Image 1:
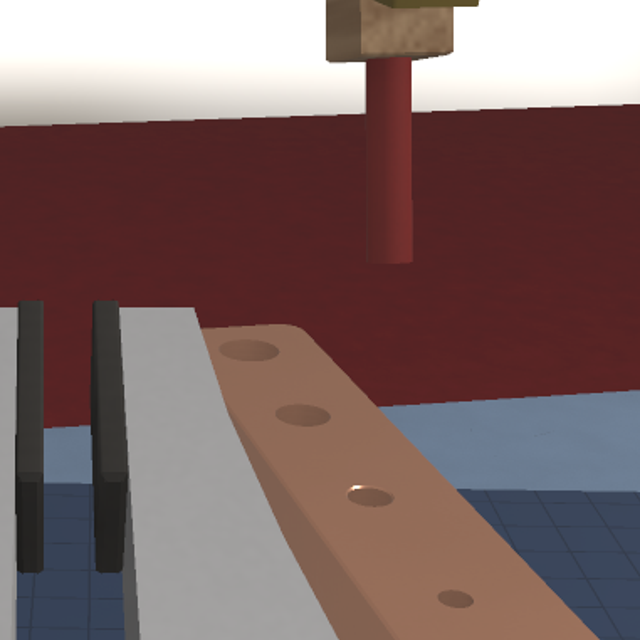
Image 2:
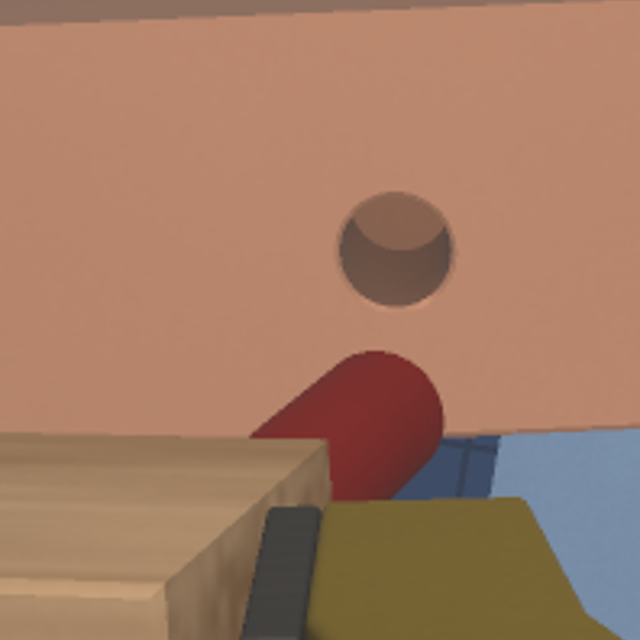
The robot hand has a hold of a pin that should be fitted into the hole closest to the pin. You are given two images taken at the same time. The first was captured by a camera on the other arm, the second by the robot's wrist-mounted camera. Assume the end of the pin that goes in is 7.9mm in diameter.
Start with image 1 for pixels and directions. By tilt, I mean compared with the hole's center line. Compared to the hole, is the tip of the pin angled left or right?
Right.

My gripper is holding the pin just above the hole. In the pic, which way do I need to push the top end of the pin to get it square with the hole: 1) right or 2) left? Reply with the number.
1

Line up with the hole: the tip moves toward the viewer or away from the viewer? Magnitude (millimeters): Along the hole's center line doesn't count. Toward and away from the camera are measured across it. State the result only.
0.0 mm

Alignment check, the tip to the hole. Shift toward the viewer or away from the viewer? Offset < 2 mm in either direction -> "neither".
neither

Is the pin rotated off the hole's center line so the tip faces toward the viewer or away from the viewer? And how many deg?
13.6 deg toward

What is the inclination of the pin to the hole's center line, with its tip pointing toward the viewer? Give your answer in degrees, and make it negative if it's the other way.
+13.6
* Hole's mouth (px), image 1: (369, 495)
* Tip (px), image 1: (389, 262)
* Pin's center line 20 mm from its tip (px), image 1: (388, 149)
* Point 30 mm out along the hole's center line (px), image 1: (382, 348)
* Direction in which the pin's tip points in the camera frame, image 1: [0.03, 0.99, 0.12]
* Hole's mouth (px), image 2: (395, 252)
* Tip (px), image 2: (379, 416)
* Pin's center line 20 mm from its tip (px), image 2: (276, 510)
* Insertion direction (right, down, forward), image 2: [-0.03, -0.33, 0.94]
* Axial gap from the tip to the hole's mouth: 46.6 mm
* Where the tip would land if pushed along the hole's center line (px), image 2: (395, 254)
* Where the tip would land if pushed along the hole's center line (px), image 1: (369, 495)
